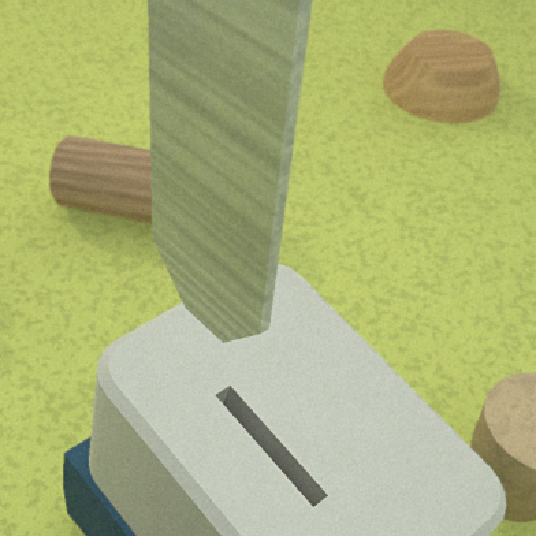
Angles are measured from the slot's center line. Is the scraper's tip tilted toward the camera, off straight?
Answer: Yes.
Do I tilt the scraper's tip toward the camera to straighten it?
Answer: No.
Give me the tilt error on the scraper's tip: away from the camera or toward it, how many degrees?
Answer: Toward the camera, 6.2°
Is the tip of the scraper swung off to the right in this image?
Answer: Yes.
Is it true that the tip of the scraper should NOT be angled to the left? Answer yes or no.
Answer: no
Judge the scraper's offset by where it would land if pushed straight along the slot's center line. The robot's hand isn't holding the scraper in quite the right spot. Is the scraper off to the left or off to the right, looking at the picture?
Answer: It's off to the left.
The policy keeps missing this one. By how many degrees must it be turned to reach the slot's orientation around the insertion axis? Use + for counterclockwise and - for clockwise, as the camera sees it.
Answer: 1.7°
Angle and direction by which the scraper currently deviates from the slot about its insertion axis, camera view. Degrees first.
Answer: 1.7° clockwise
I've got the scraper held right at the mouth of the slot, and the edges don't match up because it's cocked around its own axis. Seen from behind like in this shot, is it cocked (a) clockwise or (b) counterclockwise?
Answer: a
